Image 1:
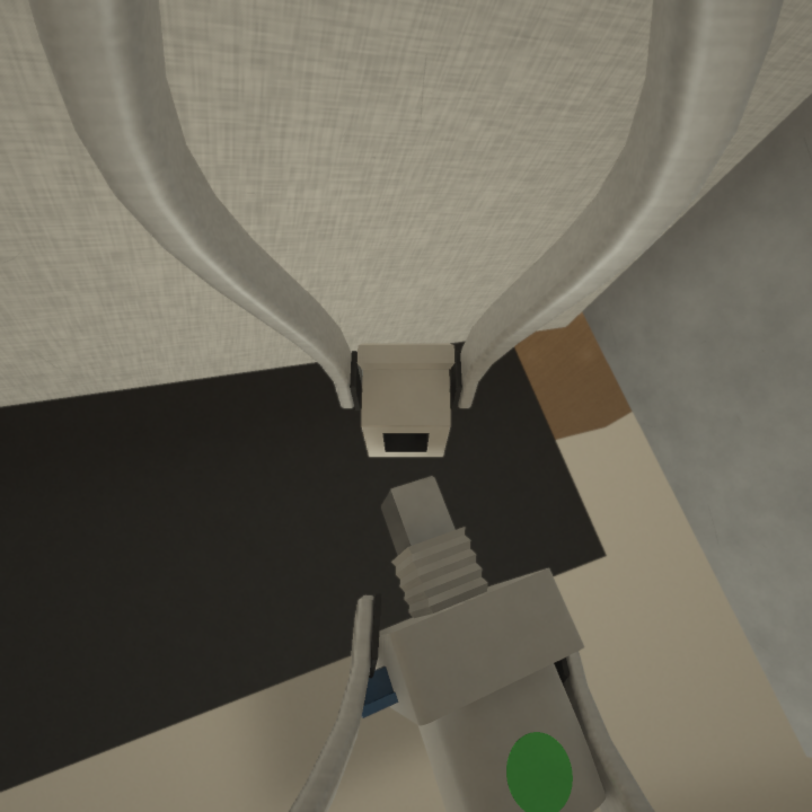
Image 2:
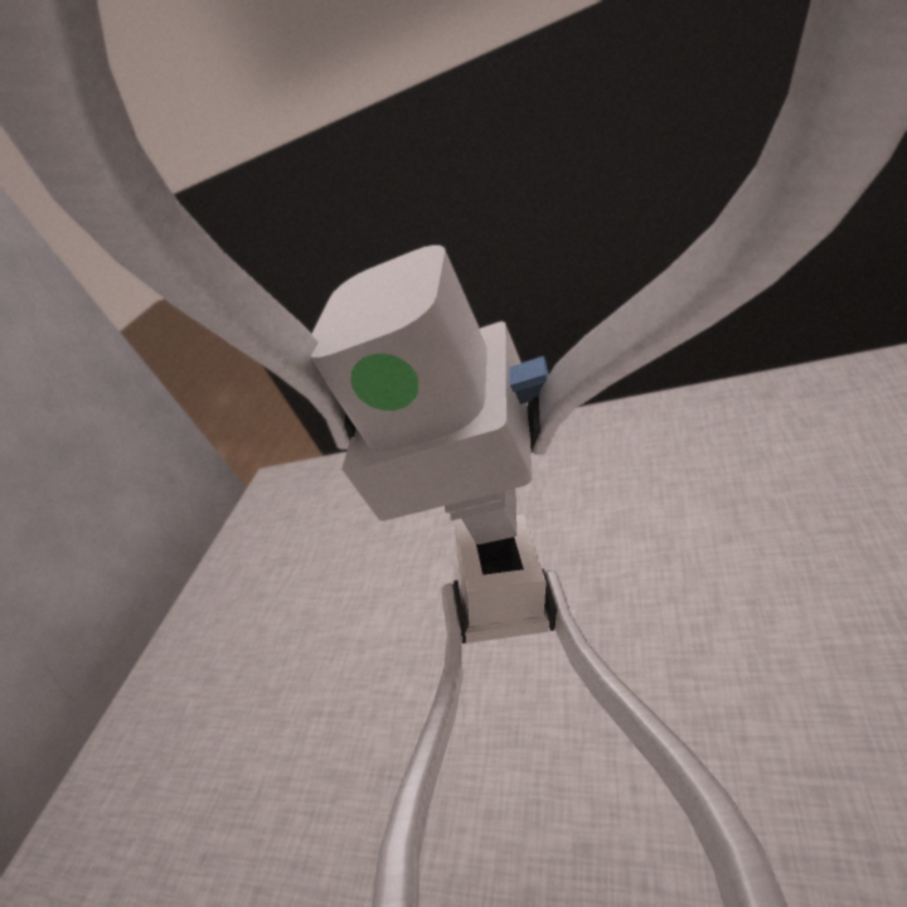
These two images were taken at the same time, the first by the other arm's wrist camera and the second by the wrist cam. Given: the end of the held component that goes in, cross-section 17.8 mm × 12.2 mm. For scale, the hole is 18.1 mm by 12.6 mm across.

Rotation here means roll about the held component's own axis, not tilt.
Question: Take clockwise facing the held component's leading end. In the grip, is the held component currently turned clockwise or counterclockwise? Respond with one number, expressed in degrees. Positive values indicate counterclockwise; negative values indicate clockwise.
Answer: 4
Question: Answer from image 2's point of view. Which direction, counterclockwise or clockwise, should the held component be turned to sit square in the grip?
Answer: Counterclockwise
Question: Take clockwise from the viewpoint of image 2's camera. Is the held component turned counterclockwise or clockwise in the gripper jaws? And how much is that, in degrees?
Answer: 4° clockwise
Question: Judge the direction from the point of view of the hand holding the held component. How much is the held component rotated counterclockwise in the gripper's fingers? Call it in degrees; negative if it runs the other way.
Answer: -4
